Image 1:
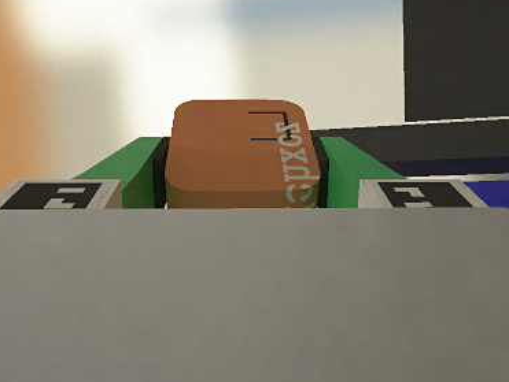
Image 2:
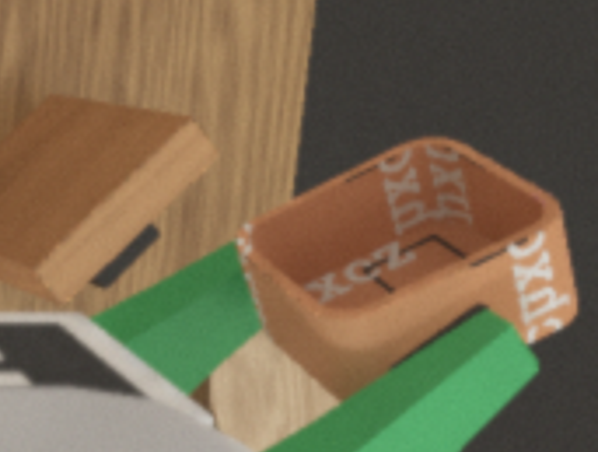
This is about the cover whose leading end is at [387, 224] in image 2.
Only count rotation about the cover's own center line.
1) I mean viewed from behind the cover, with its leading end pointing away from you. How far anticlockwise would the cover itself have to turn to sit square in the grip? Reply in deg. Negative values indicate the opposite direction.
-2

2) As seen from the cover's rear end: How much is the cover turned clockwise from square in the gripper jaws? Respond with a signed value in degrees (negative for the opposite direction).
-2

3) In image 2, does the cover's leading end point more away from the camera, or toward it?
Toward

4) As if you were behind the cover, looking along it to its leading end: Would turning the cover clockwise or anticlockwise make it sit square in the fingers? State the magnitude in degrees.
Clockwise, 2 deg
